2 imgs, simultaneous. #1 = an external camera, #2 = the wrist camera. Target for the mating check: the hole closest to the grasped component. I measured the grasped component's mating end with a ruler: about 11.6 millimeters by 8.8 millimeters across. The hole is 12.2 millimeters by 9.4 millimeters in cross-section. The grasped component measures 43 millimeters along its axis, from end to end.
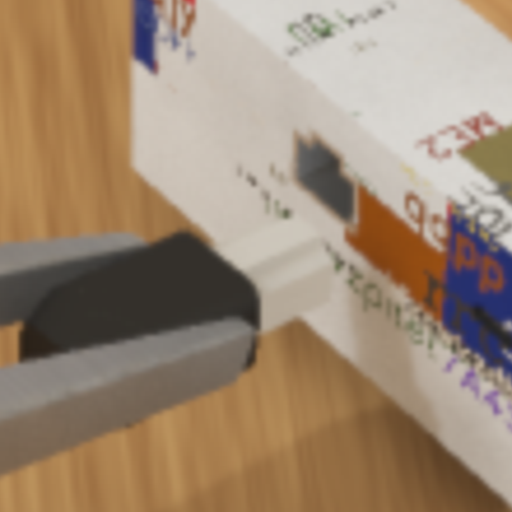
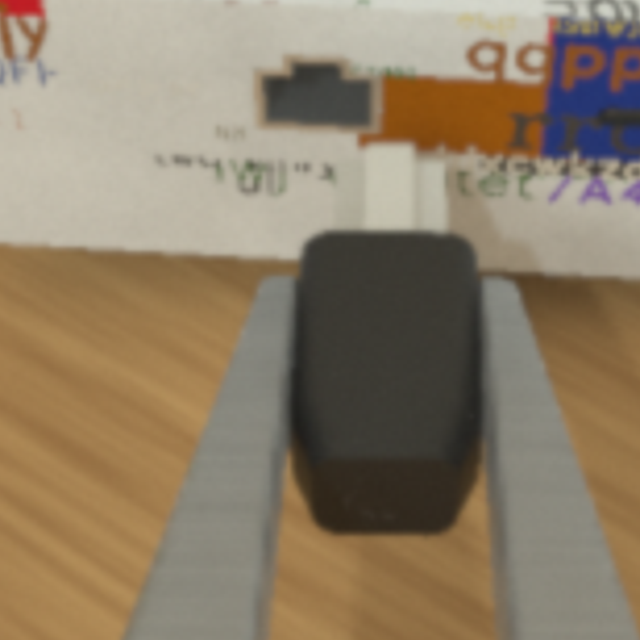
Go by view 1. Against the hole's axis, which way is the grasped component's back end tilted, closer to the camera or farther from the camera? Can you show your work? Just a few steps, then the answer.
If it were straight, the grasped component would be seen about 61° from end-on
It's seen about 56° from end-on
Its back end leans 61 - 56 = 5° closer to the camera, so its leading end points farther from the camera
=> closer
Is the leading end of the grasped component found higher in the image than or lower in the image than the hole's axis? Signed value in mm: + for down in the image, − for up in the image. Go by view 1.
+7.7
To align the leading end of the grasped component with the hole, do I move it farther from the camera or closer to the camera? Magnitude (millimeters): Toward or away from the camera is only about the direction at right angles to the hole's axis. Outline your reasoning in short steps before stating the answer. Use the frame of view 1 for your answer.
View 1: leading end at (305, 257), hole at (325, 181)
View 2: leading end at (390, 182), hole at (317, 101)
Let g be the gap along the axis, d the offset away from view 1's camera, and s the offset downward in view 1
s ≈ 7.7 mm
In view 1 it looks 6.4 mm out along the axis: 0.87 g + 0.49 d = 6.4
In view 2 it looks 8.9 mm across the axis (right is positive): -0.58 d + 0.81 s = 8.9
Solving: g = 9.9 mm, d = -4.6 mm
=> 4.6 mm farther
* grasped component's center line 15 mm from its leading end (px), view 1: (218, 298)
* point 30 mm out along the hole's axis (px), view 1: (142, 270)
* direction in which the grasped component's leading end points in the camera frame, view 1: [0.77, -0.43, 0.46]
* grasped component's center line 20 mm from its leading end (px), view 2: (388, 315)
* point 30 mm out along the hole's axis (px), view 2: (289, 310)
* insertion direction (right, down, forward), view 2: [0.06, -0.71, 0.70]
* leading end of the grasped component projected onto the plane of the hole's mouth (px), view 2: (395, 118)
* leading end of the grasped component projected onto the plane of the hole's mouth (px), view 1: (364, 228)
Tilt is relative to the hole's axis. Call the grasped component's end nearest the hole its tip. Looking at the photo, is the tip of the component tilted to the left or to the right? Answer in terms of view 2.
To the left.
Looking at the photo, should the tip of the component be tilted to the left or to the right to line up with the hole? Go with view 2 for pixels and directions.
To the right.
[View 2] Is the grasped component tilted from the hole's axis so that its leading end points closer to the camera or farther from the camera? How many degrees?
5° farther
